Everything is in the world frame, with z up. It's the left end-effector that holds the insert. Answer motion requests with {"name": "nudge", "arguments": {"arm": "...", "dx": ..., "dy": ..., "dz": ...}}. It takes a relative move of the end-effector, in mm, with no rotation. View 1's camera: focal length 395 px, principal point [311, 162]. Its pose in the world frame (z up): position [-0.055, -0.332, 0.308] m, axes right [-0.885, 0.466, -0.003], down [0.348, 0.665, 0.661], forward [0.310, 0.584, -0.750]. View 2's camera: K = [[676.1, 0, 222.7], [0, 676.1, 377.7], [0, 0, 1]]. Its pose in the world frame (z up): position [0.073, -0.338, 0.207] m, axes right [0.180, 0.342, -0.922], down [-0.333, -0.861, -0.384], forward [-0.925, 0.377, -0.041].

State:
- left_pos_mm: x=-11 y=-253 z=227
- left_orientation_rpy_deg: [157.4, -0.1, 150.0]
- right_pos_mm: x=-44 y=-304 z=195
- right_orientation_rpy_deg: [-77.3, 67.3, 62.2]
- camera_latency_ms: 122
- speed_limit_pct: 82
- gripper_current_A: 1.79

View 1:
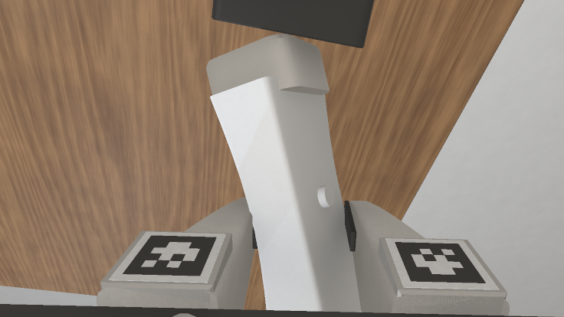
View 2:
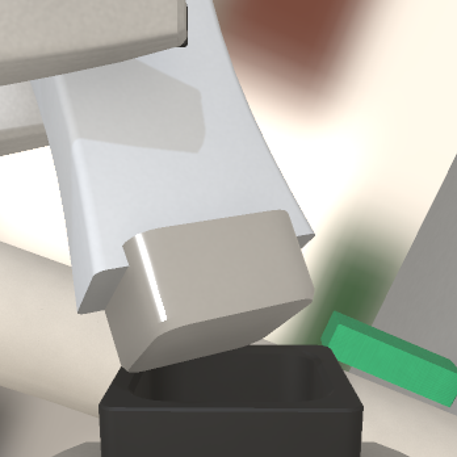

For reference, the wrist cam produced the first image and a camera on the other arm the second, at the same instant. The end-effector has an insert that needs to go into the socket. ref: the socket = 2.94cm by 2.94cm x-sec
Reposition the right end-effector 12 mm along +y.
{"name": "nudge", "arguments": {"arm": "right", "dx": 0, "dy": 12, "dz": 0}}

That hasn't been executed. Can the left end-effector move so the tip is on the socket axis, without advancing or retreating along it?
{"name": "nudge", "arguments": {"arm": "left", "dx": -5, "dy": 5, "dz": -2}}
